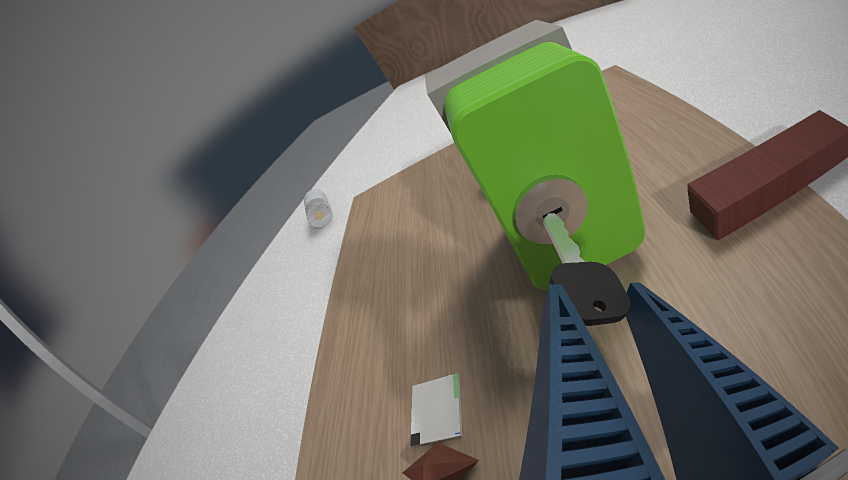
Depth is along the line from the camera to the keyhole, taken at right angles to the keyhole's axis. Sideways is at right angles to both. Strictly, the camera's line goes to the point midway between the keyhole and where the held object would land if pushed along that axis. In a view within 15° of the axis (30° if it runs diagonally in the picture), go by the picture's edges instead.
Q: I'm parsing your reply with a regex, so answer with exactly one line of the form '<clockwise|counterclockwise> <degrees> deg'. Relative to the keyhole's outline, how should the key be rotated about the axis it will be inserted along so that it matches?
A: counterclockwise 32 deg

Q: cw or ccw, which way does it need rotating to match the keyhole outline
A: ccw

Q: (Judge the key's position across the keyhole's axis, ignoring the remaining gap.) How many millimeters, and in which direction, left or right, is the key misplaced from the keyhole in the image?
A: 0.9 mm, left

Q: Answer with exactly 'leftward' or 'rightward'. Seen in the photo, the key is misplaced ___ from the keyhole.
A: leftward

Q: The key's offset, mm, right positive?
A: -0.9 mm

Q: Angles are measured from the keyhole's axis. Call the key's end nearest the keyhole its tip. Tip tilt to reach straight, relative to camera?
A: 5° away from the camera.

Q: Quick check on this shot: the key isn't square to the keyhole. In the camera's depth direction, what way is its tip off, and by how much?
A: Toward the camera, 5°

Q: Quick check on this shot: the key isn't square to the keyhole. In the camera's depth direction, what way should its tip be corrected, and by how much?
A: Away from the camera, 5°

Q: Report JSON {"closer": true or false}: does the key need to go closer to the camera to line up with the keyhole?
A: {"closer": false}
